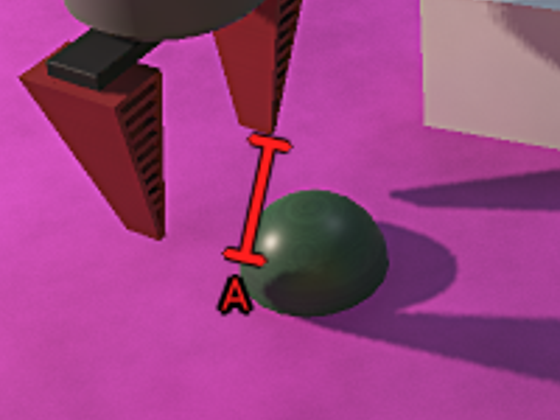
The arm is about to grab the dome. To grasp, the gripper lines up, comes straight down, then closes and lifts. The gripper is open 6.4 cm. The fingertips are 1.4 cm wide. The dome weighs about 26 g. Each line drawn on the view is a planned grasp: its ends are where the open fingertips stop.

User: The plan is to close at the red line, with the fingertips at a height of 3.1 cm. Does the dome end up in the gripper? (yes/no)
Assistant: no
